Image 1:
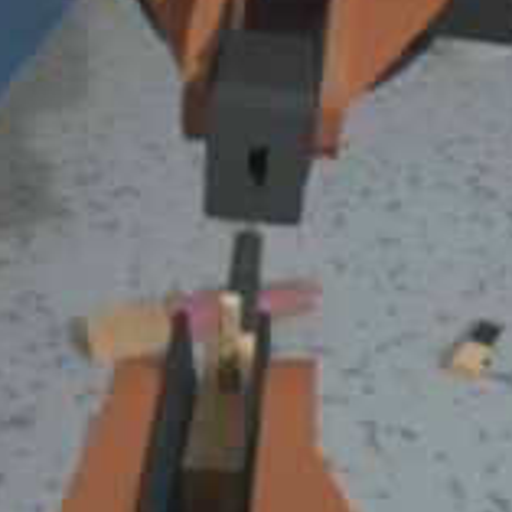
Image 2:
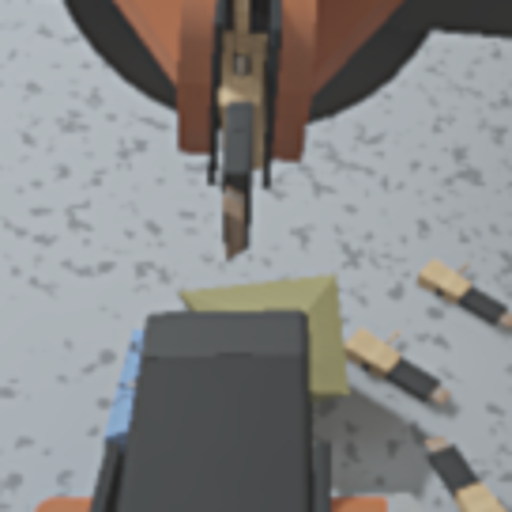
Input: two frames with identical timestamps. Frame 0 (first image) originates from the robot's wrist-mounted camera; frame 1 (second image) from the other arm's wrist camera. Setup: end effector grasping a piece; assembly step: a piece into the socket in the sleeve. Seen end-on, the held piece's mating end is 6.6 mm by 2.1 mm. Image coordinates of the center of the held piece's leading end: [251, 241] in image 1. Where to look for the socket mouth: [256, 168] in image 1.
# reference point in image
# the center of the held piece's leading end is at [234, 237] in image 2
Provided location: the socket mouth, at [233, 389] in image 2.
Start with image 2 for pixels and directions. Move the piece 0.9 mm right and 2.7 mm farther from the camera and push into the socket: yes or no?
No. Roll the piece 2 degrees clockwise, as seen from its rear end. Then make that move, and push it straight in.
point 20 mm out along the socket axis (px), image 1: [245, 256]
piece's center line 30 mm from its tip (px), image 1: [226, 437]
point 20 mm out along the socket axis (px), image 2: [240, 261]
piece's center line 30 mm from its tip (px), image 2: [243, 102]
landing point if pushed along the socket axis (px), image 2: [225, 368]
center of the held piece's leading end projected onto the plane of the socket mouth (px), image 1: [261, 151]

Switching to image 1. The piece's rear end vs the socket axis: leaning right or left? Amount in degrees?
0 degrees

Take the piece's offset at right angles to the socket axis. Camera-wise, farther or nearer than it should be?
Nearer

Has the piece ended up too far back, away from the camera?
No
